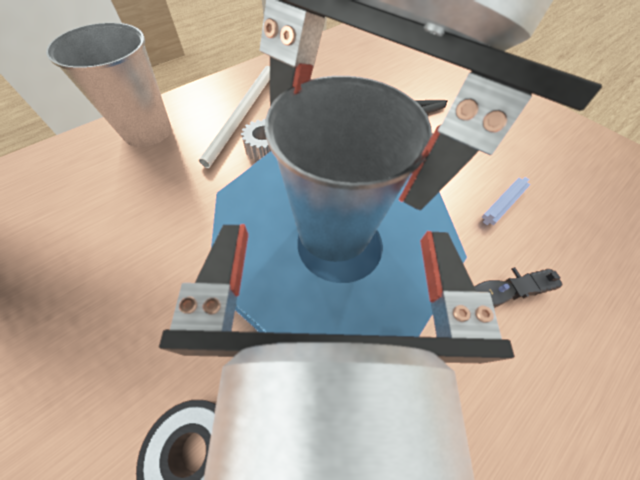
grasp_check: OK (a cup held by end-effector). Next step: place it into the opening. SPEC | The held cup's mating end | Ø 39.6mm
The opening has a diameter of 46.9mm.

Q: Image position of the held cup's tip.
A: (334, 229)

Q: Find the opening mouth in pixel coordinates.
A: (340, 243)

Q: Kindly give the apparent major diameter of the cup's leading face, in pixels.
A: 72

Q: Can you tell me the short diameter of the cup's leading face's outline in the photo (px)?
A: 60

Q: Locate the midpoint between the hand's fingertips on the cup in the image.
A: (342, 165)

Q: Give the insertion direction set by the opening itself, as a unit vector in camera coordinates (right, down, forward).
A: [-0.03, 0.51, 0.86]

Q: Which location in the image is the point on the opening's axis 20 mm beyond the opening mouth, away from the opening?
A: (343, 222)

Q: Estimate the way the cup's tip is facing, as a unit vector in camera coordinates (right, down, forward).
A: [-0.03, 0.51, 0.86]

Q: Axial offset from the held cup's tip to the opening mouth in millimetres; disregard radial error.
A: 3.4 mm

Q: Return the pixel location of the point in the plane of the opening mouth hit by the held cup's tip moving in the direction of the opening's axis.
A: (334, 232)

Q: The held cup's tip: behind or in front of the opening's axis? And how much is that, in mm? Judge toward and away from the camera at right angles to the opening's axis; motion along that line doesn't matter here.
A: 6.1 mm behind

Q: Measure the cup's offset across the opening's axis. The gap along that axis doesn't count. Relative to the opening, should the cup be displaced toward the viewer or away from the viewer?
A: Toward the viewer
